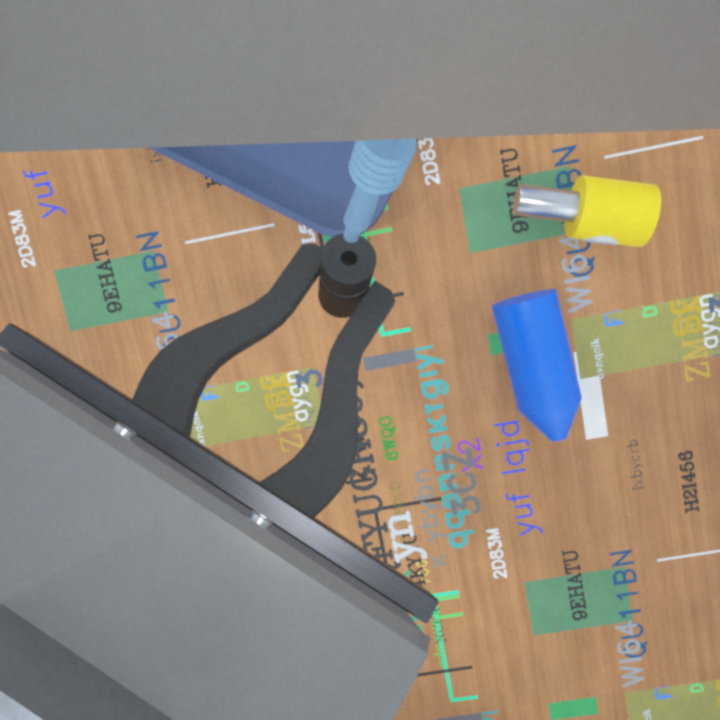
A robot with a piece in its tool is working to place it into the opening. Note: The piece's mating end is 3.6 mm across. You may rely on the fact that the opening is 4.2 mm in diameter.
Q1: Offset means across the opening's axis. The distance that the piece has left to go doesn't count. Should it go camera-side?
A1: Yes.

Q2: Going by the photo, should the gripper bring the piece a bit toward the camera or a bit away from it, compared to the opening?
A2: A bit toward the camera, 1.4 mm.

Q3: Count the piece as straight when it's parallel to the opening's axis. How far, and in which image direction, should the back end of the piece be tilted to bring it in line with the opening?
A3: 6° to the left

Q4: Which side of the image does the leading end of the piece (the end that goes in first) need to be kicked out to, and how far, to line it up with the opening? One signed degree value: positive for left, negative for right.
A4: -6°

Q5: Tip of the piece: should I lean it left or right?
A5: Right.

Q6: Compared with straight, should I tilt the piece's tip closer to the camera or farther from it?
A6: Farther from the camera.
